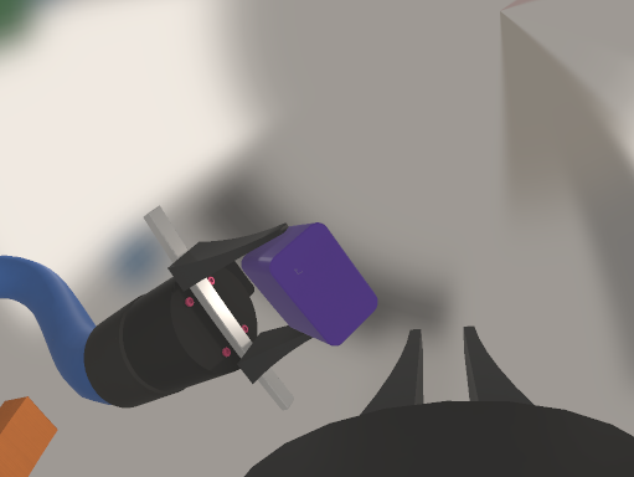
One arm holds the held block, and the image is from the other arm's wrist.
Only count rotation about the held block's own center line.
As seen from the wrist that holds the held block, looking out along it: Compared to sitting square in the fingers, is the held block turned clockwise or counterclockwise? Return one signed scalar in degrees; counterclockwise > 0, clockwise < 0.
-5.7
